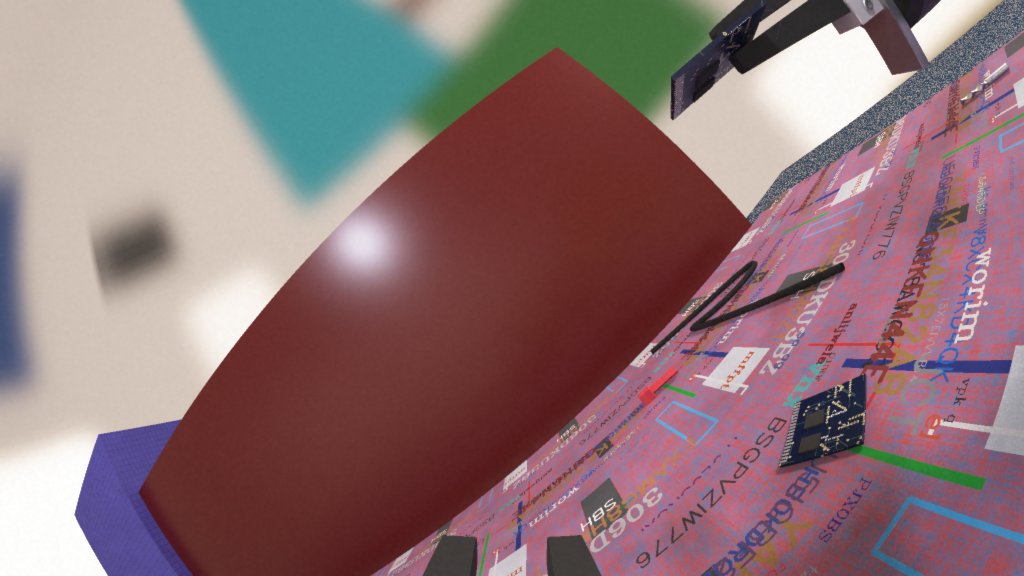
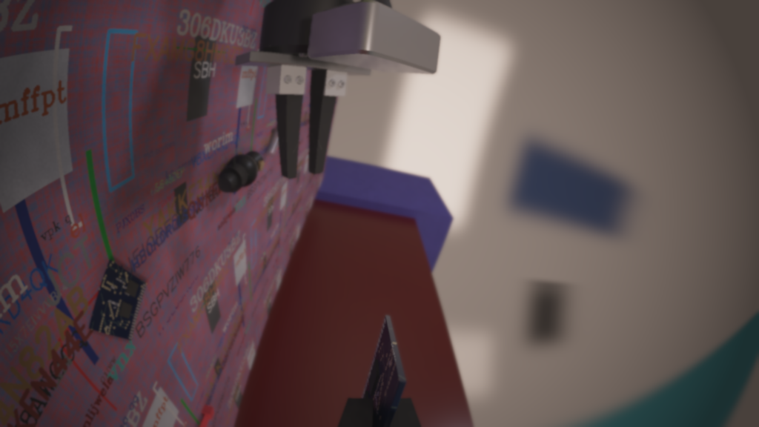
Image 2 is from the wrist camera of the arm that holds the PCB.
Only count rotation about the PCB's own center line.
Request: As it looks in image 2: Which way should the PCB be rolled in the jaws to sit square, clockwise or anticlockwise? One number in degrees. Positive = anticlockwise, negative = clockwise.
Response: 14

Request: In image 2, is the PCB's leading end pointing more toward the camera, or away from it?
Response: away
